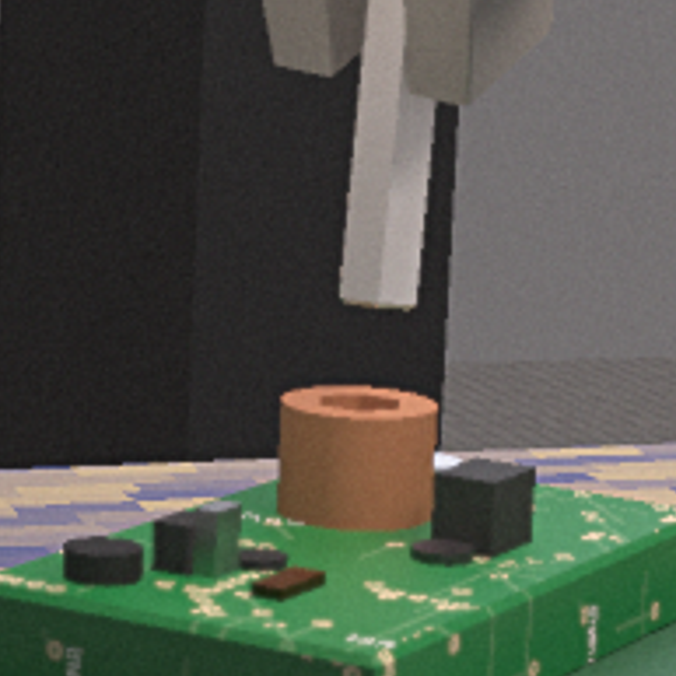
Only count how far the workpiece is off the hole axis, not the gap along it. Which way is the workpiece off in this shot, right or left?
It's off to the right.
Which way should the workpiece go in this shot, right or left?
It should go left.
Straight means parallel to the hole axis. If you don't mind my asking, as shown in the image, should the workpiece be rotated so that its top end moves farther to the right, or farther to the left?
Its top end should move 2.7° farther to the left.
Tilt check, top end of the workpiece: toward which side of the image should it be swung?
Left
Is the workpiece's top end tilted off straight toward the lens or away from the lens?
Away from the lens, 5.7 degrees.
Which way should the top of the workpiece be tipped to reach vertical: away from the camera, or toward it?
toward
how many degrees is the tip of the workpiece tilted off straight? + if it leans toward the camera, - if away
+5.7°
